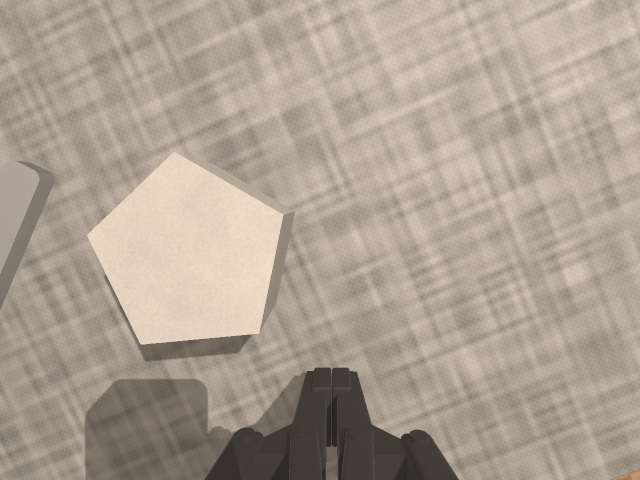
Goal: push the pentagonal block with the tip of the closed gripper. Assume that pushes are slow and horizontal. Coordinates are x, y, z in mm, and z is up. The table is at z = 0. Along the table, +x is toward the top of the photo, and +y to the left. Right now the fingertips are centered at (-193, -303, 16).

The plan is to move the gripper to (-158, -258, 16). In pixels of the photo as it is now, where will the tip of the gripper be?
(207, 299)

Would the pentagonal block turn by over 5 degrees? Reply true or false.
true
